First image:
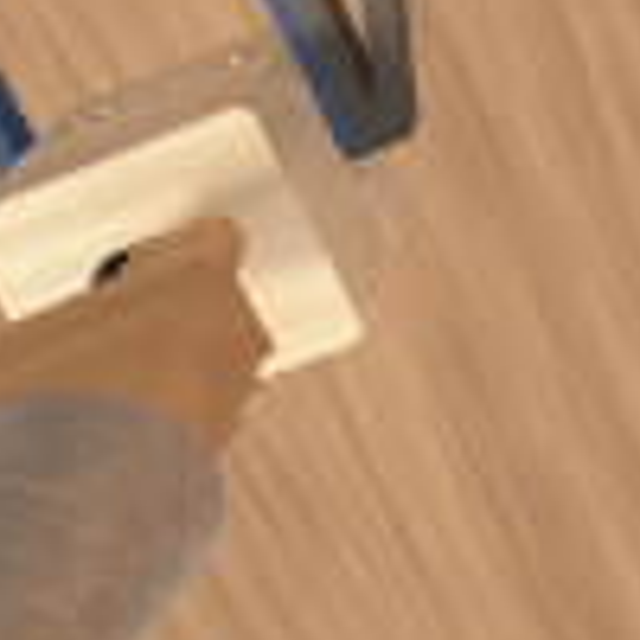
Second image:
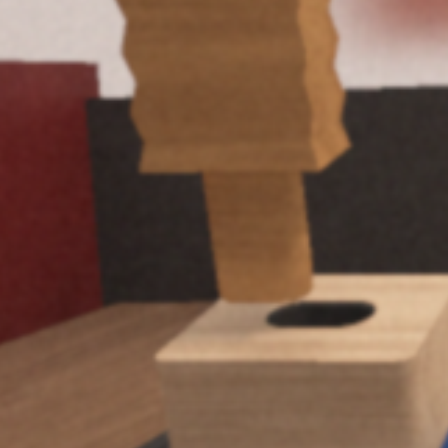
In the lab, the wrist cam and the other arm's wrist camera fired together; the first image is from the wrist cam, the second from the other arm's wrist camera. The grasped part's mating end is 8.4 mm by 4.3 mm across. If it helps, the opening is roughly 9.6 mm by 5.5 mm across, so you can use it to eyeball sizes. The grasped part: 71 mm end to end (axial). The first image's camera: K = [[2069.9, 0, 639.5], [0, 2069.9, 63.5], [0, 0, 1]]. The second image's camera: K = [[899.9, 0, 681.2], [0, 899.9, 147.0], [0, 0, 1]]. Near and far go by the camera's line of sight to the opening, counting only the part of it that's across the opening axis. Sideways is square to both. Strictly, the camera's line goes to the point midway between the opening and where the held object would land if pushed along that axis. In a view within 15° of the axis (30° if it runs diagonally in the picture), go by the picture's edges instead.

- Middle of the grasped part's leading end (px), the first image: (191,253)
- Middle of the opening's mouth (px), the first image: (161,279)
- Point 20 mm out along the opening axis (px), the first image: (76,414)
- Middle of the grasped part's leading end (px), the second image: (267,293)
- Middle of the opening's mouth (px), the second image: (321,313)
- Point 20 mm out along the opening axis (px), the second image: (299,115)
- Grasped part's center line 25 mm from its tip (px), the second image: (234,32)
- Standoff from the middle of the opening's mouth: 3.0 mm
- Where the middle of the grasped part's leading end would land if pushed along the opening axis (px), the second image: (271,322)
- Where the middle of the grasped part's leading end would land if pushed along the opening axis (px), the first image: (201,236)
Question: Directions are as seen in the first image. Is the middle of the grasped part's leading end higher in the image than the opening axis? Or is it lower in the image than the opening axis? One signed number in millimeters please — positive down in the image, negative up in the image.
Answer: -3.4
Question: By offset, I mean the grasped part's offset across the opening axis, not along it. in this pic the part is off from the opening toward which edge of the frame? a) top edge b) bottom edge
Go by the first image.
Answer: a
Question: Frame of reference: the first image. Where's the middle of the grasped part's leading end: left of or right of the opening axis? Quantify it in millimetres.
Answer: Right, 3.0 mm
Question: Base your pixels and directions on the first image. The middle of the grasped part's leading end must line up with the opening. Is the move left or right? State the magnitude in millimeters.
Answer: Left, 3.0 mm
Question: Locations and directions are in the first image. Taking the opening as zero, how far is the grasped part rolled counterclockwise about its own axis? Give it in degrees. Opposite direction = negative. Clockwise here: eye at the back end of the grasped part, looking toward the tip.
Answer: +2
